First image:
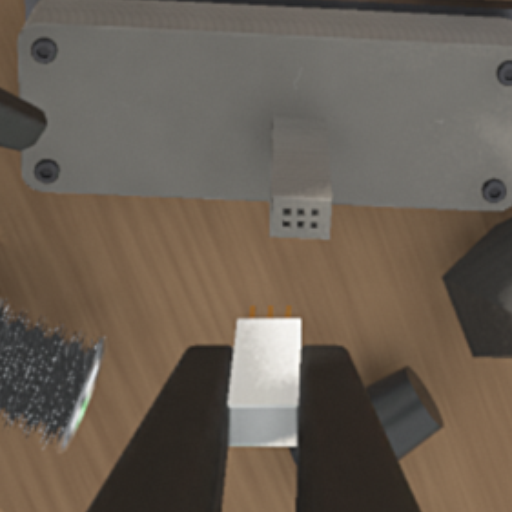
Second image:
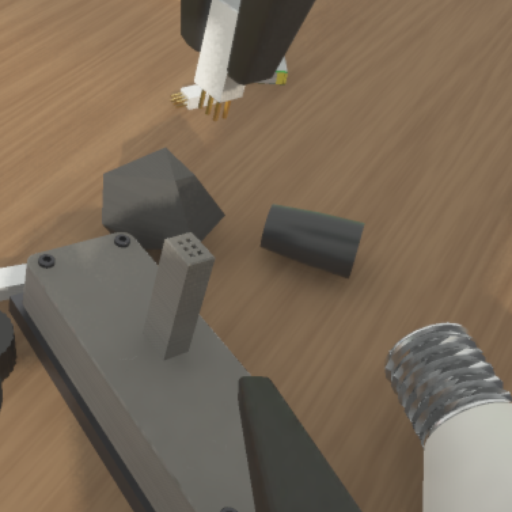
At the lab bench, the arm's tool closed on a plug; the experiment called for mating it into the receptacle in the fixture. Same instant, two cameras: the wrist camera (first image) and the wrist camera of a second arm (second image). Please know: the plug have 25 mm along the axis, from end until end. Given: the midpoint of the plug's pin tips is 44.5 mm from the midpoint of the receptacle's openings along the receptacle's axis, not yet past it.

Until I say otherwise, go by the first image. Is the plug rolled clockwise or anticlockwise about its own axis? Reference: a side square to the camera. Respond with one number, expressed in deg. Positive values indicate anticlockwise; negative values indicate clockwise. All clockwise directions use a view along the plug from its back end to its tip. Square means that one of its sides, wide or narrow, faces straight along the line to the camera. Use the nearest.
4
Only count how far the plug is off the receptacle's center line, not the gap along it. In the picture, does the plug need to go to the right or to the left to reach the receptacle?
It needs to go to the right.
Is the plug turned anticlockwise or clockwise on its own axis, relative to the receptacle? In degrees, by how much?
anticlockwise, 4°
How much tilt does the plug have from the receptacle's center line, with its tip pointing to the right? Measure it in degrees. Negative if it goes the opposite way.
1
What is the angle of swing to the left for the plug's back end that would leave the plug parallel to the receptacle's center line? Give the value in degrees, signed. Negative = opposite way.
-1
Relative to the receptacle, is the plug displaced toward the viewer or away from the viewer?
Toward the viewer
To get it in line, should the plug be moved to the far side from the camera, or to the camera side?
To the far side from the camera, 9.2 mm.
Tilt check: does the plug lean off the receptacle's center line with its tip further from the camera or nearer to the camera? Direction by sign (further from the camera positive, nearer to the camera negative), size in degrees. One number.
2
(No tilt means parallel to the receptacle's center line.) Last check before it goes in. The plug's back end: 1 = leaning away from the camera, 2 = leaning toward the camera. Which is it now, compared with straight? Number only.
2
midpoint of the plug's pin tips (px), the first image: (270, 315)
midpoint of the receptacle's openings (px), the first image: (300, 218)
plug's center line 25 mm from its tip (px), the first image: (263, 425)
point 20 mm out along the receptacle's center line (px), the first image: (302, 278)
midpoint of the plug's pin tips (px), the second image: (212, 112)
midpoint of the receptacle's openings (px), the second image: (190, 247)
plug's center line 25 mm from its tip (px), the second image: (238, 4)
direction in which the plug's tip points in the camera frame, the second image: [-0.16, 0.78, 0.61]
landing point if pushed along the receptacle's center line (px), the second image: (172, 269)
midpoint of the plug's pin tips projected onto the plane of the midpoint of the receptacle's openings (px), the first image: (273, 173)
